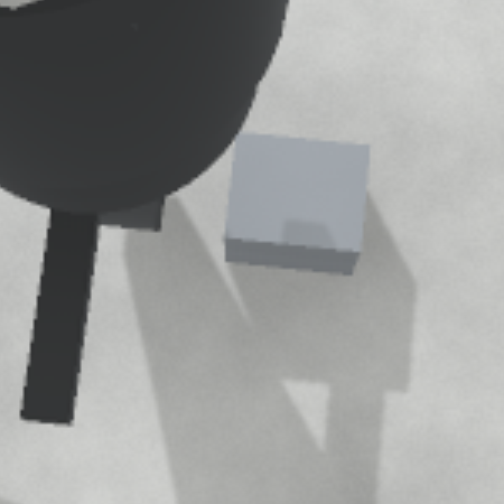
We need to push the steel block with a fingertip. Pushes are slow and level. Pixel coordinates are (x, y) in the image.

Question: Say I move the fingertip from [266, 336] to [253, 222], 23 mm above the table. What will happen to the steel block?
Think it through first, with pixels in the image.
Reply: In the image, it goes mostly up.
The center of mass is at [295, 205]. Projected to the push's height, it's at [297, 196].
The push's line passes left of the center of mass.
Pushing up, left of the center of mass, turns it clockwise.
Answer: It slides, and turns clockwise by about 15° (seen from above).
